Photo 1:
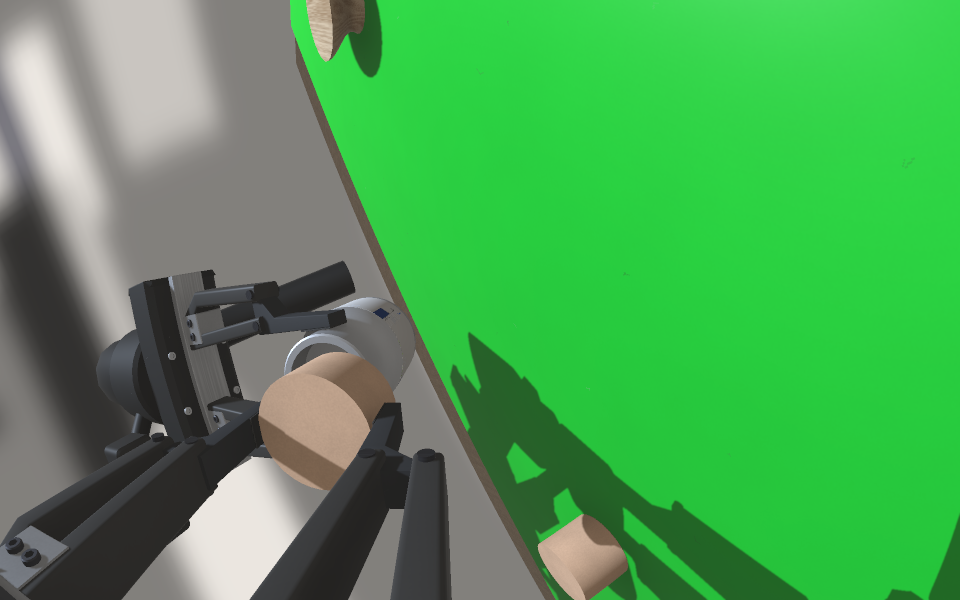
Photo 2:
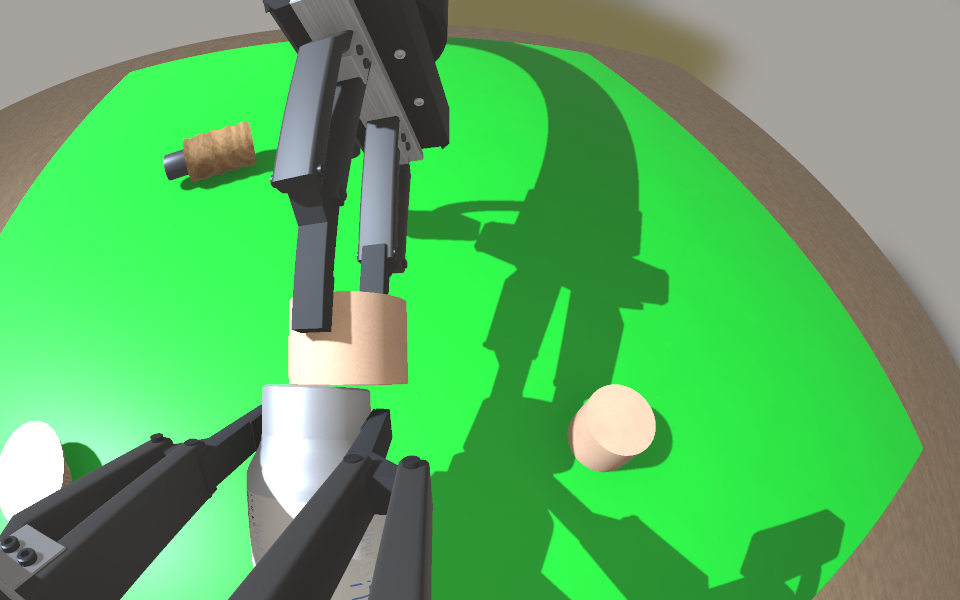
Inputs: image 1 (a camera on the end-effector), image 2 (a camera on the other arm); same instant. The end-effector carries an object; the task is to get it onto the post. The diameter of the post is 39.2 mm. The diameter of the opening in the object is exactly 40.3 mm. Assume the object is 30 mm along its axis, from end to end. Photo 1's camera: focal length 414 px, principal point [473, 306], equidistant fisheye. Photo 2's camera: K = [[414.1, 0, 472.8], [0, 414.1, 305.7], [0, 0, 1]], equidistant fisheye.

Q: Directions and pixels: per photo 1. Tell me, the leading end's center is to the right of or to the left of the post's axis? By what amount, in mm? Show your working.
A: Leading end at [344, 404], post at [326, 381]
Gap along the axis ≈ 1.9 mm
Pushed straight on, it lands at [346, 403]
Its miss has a component of 17.9 px to the right
Scale that way ≈ 2.3 px/mm
Offset = 17.9 / 2.3 = 7.8 mm
Answer: 7.8 mm right
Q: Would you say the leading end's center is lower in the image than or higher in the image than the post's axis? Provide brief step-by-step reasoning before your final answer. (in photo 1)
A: Leading end at [344, 404], post at [326, 381]
Gap along the axis ≈ 1.9 mm
Pushed straight on, it lands at [346, 403]
Its miss has a component of 20.7 px toward the bottom of the picture
Scale that way ≈ 2.33 px/mm
Offset = 20.7 / 2.33 = 8.9 mm
Answer: lower
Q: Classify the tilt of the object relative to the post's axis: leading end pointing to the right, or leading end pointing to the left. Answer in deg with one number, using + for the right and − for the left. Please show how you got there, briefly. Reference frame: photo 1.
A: Leading end at [344, 404]
20 mm back along its center line: [324, 424]
If it were straight, that would be at [328, 424]
The difference has a component of 4.2 px to the left
At about 2.58 px/mm, that's 4.2 / 2.58 = 1.6 mm
Its rear end leans asin(1.6 / 20) = 5° that way, so its leading end points to the right
Answer: 5
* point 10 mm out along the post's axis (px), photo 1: [317, 389]
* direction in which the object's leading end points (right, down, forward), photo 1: [0.09, -0.13, 0.99]
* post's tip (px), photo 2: [316, 388]
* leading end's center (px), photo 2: [348, 384]
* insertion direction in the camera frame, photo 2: [0.02, 0.97, -0.24]
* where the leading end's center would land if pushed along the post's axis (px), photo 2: [348, 389]
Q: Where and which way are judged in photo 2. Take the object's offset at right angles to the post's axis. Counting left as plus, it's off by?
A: -11.6 mm
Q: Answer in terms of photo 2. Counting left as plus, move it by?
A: 11.6 mm
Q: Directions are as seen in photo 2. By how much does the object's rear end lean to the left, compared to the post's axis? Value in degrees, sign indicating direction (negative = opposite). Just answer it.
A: 2
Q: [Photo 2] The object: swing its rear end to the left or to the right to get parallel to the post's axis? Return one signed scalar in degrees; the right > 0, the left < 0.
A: 2
